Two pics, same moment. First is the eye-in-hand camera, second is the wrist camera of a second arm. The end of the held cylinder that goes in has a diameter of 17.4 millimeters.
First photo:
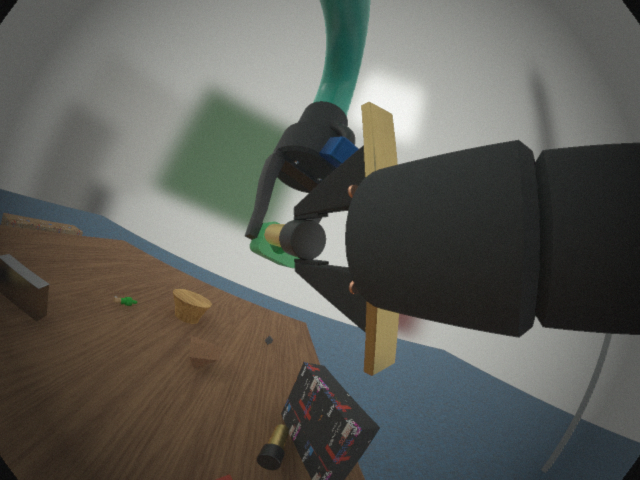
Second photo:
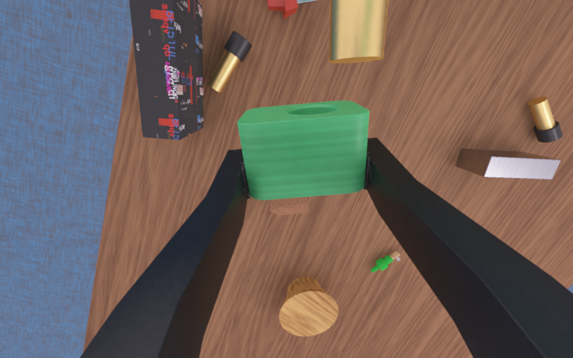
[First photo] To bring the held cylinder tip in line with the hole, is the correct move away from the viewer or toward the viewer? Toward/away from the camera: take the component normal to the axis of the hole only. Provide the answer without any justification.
Away
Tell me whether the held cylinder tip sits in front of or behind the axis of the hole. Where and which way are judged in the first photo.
In front
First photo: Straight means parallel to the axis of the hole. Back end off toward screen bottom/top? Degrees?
Toward screen bottom, 4°
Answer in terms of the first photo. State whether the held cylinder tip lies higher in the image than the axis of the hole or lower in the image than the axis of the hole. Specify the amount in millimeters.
8.1 mm higher
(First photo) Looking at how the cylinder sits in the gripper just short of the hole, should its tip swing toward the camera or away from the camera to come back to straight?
Its tip should swing 4° toward the camera.
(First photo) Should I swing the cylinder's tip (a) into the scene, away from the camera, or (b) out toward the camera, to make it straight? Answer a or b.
b
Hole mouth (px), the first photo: [280, 243]
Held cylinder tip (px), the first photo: [274, 234]
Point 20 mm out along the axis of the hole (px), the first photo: [290, 244]
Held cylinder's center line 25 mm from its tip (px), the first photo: [286, 236]
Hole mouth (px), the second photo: [312, 109]
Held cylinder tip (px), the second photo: [355, 60]
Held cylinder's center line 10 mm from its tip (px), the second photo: [357, 25]
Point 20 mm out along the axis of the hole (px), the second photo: [310, 47]
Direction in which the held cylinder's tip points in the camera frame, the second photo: [0.04, 0.94, 0.35]
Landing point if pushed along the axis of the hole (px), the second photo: [353, 106]
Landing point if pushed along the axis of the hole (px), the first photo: [267, 234]
